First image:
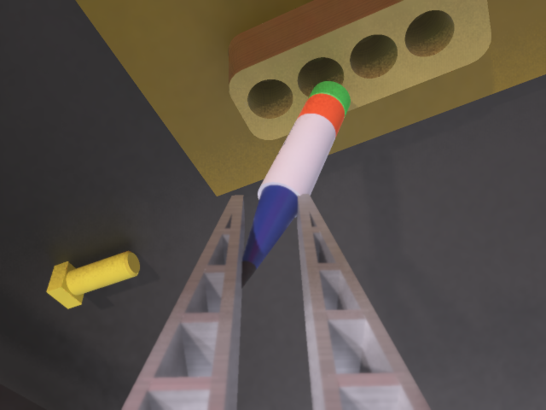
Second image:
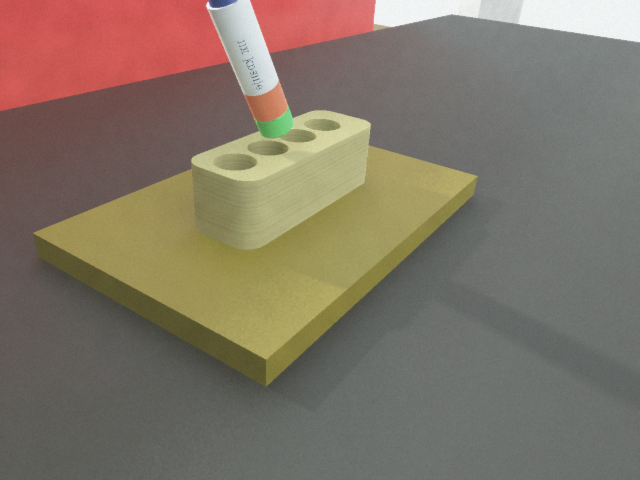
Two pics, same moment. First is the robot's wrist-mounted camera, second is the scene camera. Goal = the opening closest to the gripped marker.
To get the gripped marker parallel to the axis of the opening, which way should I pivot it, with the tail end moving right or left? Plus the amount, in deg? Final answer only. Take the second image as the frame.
Right, 20°

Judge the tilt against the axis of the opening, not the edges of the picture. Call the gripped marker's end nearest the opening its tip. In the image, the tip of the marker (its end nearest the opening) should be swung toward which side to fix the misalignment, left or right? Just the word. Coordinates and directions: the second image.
left

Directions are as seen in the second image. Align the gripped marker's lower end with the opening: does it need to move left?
Yes

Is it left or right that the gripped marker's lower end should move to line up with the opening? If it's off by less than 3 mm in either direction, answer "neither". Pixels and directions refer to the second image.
Left

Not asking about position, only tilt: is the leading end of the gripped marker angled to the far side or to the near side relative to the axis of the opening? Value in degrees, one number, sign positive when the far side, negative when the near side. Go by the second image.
+15

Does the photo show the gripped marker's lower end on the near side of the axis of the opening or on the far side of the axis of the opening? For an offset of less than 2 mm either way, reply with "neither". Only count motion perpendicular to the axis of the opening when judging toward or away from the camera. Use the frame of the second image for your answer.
neither

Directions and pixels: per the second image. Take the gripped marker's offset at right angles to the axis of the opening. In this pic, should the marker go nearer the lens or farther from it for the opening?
Farther

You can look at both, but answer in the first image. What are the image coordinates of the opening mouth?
x=320, y=78

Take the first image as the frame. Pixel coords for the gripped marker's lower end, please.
x=331, y=97

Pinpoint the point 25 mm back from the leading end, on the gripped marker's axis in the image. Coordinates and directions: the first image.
x=316, y=128

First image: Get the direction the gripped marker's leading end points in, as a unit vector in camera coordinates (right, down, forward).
[0.35, -0.68, 0.64]

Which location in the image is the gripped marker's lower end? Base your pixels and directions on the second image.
x=277, y=128

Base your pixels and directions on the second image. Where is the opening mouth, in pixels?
x=268, y=147

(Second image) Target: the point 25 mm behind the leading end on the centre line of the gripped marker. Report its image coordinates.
x=261, y=88

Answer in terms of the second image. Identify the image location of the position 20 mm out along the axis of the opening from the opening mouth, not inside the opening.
x=268, y=111

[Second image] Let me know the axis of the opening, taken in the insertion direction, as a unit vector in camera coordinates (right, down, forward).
[-0.06, 0.86, 0.50]

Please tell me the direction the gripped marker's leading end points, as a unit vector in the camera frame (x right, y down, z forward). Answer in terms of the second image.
[0.27, 0.67, 0.69]

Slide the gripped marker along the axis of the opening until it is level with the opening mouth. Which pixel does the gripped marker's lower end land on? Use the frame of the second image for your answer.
x=277, y=148

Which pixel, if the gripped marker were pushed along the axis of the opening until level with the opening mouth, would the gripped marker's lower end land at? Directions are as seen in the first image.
x=327, y=84
